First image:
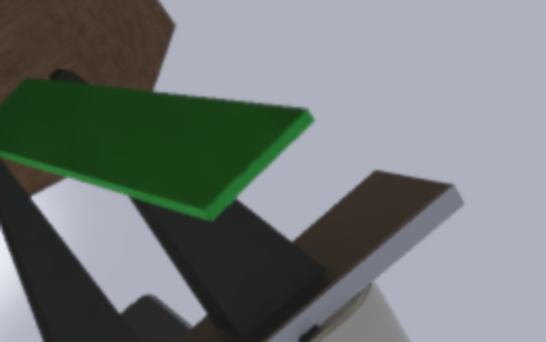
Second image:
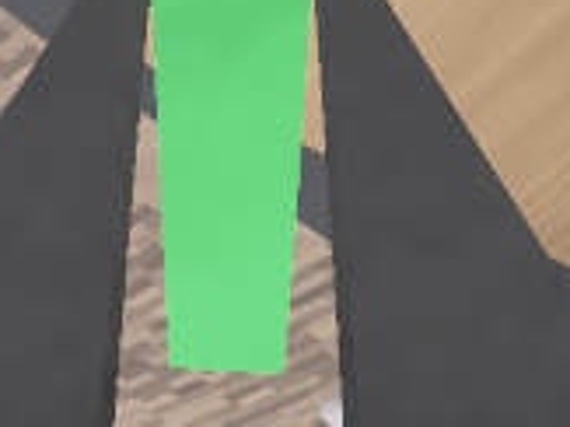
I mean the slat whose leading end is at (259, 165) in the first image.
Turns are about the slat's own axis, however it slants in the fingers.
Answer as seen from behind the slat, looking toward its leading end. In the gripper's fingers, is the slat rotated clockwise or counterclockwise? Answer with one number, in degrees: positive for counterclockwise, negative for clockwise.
-3
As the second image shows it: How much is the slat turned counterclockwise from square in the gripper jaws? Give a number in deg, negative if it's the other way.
-3
